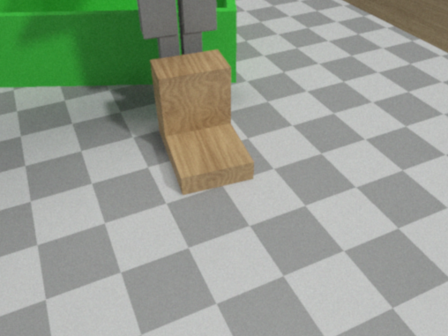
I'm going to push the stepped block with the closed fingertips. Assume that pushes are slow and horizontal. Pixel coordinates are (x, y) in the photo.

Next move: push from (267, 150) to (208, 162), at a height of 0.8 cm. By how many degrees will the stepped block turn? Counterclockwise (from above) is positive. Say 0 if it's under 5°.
-44
